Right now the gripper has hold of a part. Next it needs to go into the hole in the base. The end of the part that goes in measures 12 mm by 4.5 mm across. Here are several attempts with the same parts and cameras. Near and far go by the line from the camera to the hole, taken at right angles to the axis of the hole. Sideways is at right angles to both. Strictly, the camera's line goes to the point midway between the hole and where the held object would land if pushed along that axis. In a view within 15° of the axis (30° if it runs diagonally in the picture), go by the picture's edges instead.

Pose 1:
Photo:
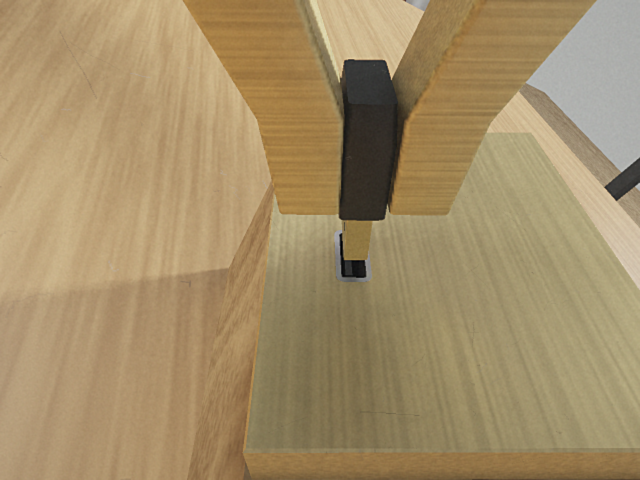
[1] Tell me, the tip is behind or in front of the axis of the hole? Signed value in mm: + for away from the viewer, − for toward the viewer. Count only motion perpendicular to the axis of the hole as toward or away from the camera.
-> 0.0
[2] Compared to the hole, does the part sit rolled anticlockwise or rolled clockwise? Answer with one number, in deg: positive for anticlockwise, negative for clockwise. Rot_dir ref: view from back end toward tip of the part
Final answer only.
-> 0
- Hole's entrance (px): (352, 254)

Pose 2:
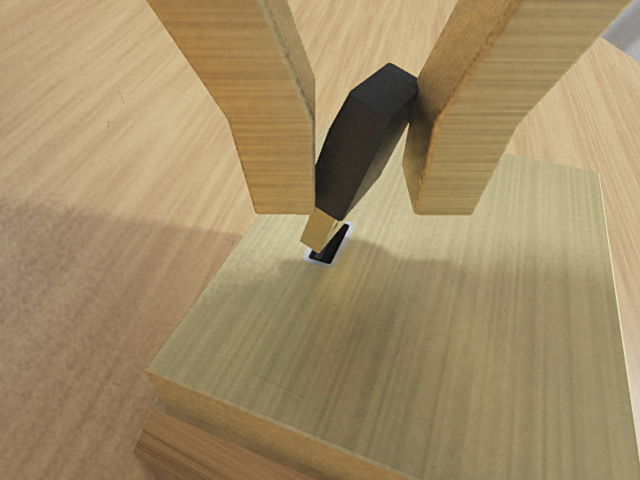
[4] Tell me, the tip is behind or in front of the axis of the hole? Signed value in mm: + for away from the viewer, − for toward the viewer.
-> -1.9
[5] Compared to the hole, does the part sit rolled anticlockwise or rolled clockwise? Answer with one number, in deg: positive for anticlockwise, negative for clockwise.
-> -9
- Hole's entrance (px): (329, 240)

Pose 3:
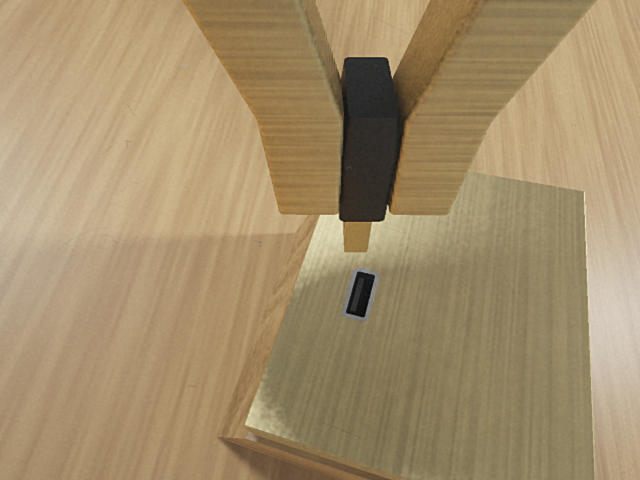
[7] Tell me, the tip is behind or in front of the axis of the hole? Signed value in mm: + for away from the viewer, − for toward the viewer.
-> 0.5
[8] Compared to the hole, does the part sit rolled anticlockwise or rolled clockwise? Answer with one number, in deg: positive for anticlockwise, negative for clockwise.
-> 17
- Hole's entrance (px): (360, 293)

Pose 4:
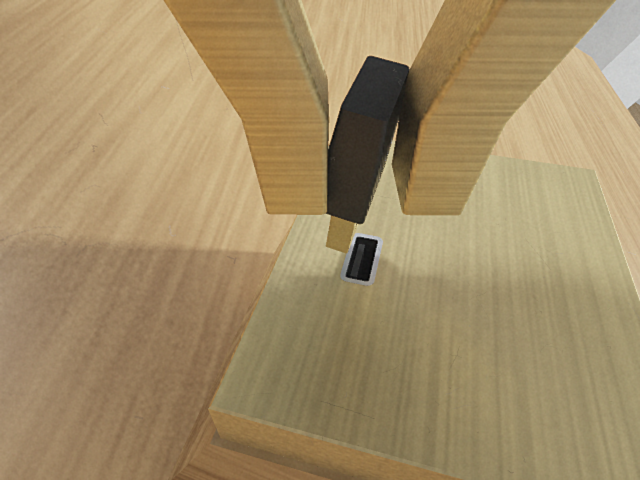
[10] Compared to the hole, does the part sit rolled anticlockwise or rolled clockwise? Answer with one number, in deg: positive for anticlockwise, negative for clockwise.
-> -4
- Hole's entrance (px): (362, 257)

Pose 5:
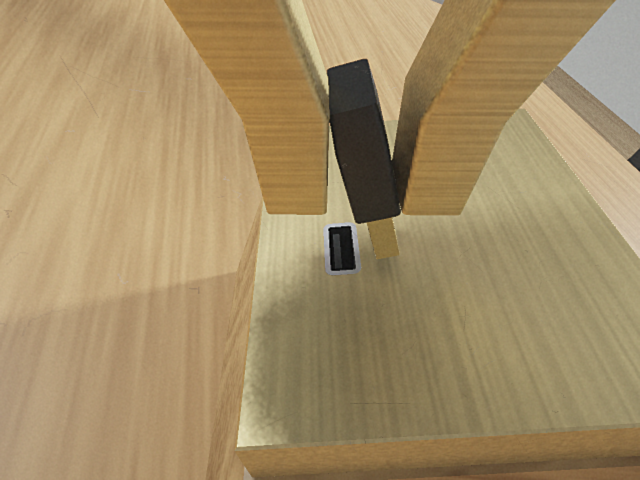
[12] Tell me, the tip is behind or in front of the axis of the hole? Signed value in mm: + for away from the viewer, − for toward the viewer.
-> 0.0
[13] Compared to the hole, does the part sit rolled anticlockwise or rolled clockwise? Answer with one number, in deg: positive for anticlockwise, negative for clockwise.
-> -1
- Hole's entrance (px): (341, 247)

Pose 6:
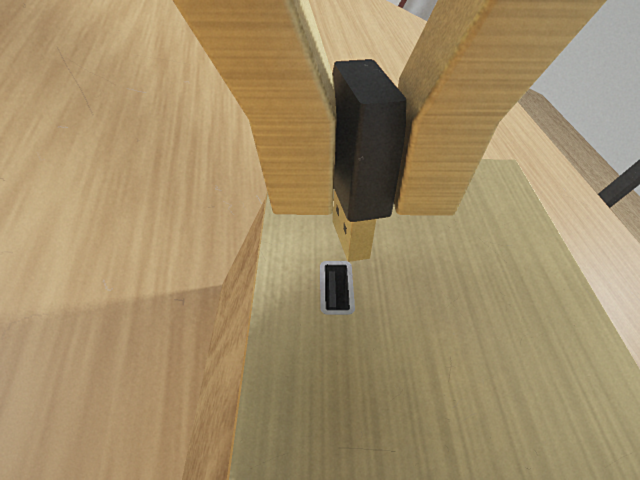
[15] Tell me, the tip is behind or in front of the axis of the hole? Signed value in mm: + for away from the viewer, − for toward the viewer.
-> 2.7
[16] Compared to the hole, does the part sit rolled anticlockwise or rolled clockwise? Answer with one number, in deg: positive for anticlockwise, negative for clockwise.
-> 13
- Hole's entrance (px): (336, 286)

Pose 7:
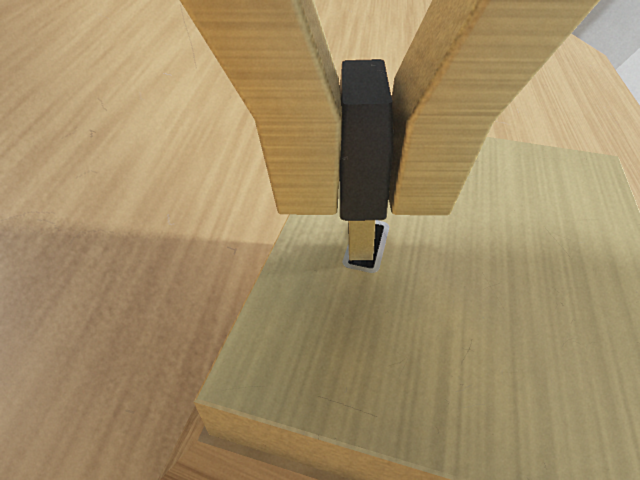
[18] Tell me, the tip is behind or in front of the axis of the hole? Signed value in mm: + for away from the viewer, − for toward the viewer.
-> 0.5
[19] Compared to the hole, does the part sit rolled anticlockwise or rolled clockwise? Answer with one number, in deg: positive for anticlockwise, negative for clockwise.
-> 14
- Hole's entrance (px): (366, 243)

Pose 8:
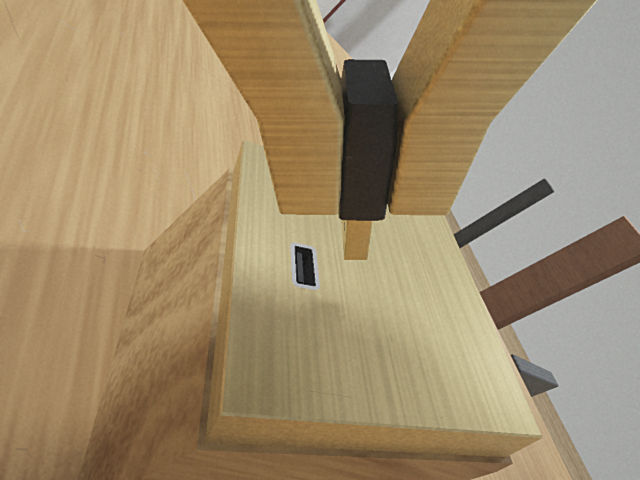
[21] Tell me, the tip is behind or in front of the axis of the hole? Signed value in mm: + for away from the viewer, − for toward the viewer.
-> -8.8
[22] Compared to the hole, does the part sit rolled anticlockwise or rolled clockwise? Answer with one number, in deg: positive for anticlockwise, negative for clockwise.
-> -5
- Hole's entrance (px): (304, 265)
